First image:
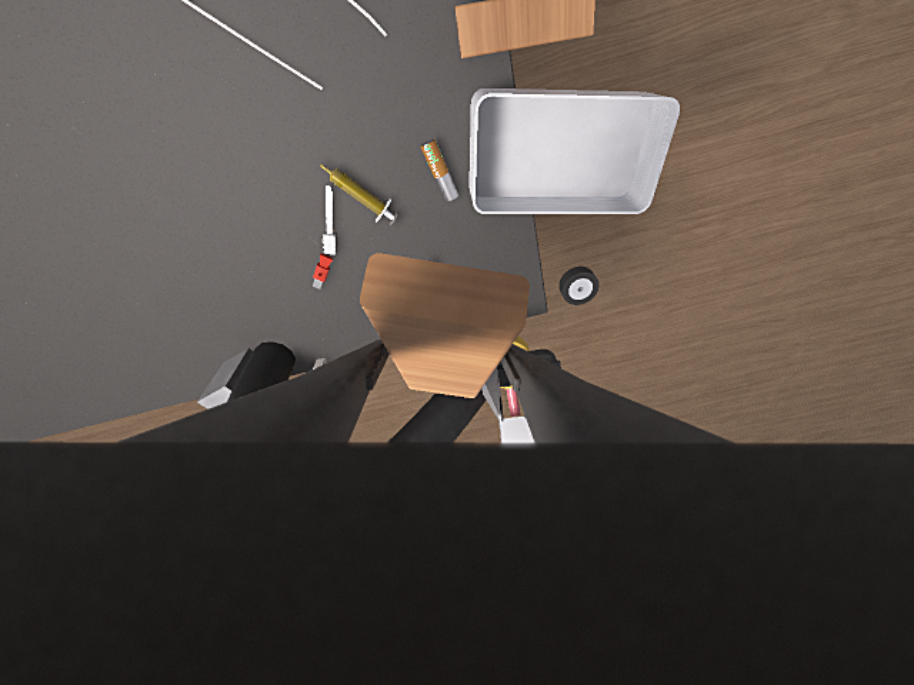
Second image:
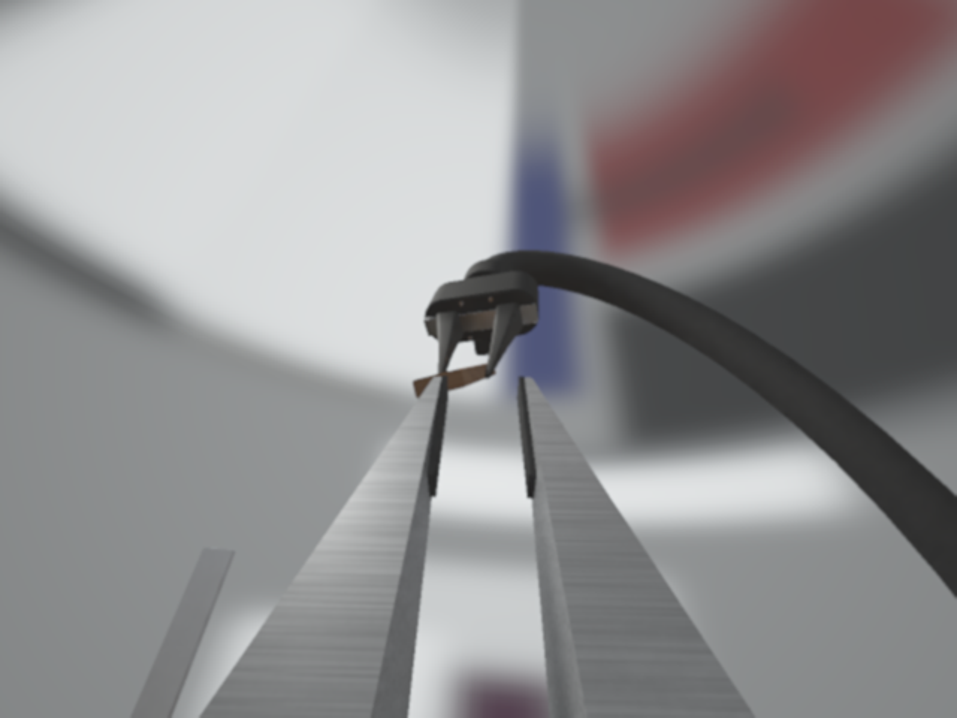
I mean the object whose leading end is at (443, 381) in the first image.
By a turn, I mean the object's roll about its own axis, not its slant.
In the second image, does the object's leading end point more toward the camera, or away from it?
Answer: Toward
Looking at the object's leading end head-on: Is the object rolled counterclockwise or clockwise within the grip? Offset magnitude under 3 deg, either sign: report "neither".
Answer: Counterclockwise
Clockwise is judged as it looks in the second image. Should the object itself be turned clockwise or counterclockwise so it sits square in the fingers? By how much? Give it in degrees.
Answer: Clockwise, 8 deg
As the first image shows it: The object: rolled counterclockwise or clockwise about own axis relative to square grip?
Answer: Clockwise
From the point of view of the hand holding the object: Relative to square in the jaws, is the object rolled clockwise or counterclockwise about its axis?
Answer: Clockwise
